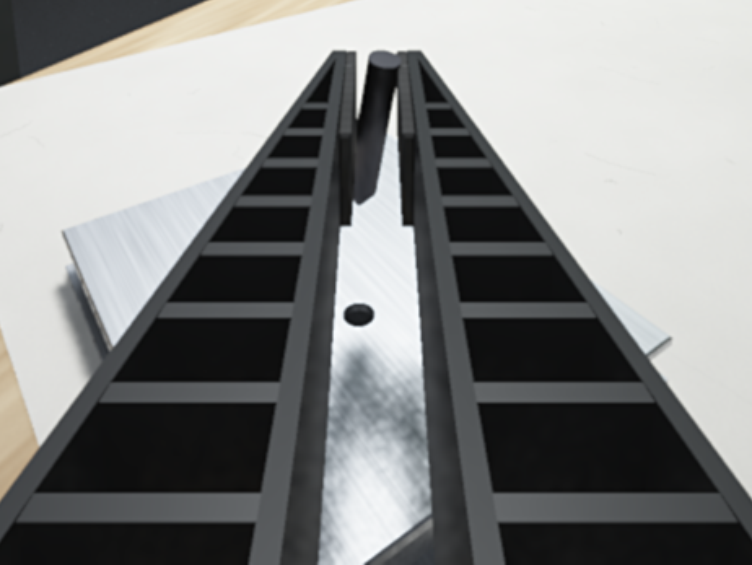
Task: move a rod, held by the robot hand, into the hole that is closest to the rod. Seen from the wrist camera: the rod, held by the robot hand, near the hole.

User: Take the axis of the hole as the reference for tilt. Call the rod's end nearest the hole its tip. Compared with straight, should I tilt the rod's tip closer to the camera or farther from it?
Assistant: Closer to the camera.

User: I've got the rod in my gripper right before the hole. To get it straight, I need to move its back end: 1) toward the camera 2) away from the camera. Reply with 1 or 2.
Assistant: 2
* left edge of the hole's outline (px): (342, 315)
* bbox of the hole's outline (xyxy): [342, 302, 375, 327]
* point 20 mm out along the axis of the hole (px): (358, 222)
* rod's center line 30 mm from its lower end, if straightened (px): (357, 55)
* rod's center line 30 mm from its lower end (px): (382, 68)

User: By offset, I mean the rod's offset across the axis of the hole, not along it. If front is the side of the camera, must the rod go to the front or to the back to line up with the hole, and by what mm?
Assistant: To the front, 3.7 mm.

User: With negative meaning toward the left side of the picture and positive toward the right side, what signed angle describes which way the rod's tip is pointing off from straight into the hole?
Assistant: -8°

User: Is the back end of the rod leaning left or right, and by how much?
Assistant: Right, 8°
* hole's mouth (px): (358, 314)
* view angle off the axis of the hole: 49 deg
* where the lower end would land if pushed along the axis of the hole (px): (359, 300)
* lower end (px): (358, 202)
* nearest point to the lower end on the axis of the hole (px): (358, 214)
